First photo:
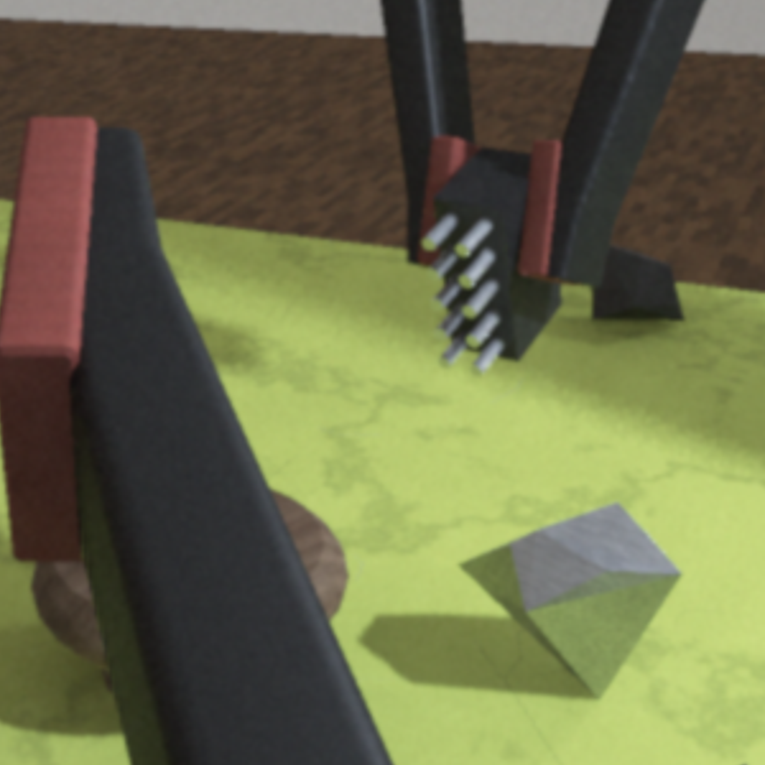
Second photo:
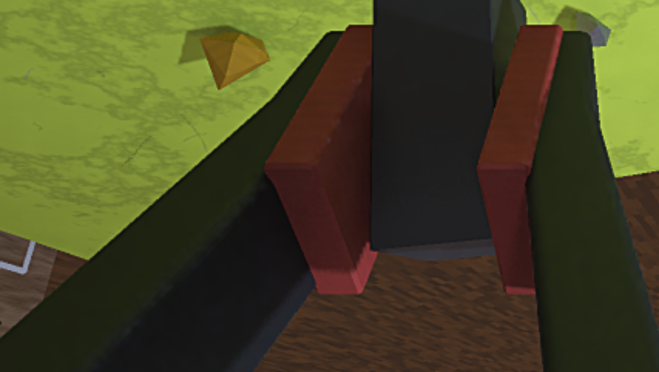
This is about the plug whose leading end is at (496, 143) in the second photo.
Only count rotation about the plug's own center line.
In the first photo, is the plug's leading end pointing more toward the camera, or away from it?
toward
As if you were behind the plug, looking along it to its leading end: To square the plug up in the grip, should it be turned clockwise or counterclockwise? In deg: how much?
clockwise, 5.6 deg
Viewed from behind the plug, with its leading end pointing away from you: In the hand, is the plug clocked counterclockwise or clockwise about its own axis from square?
counterclockwise
